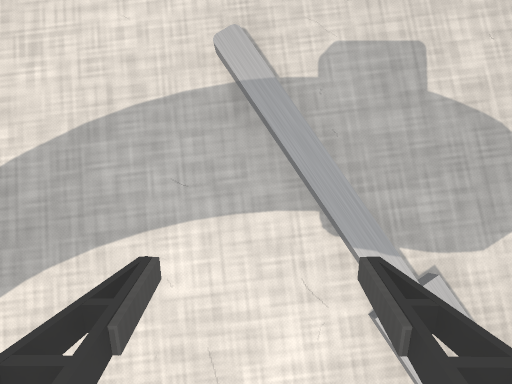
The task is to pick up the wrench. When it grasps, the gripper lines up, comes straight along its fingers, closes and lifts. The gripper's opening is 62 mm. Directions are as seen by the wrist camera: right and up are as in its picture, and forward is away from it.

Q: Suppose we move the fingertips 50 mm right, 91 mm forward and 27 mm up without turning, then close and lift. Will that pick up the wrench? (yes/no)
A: no

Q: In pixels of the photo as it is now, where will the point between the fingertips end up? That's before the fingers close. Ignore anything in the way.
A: [340, 186]

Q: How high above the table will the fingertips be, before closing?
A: 11 mm
